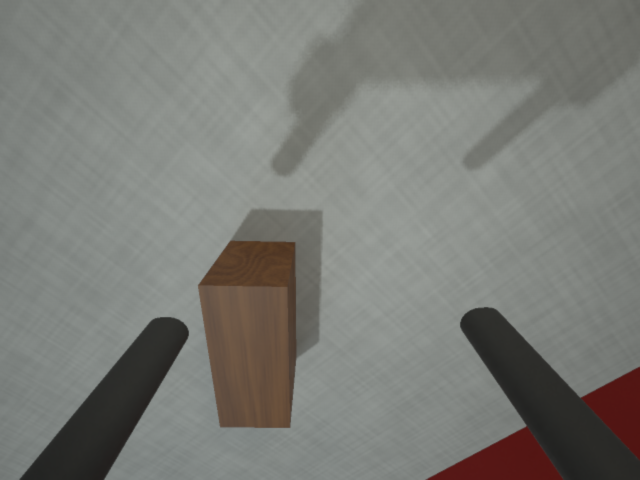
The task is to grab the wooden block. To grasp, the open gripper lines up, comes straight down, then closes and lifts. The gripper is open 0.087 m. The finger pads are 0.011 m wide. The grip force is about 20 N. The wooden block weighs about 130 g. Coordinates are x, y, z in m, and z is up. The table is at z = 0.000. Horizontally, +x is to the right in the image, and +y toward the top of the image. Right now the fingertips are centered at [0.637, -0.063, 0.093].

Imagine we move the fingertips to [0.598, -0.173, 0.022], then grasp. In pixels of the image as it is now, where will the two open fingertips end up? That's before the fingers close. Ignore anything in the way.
[202, 388] and [327, 384]

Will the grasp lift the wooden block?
No.
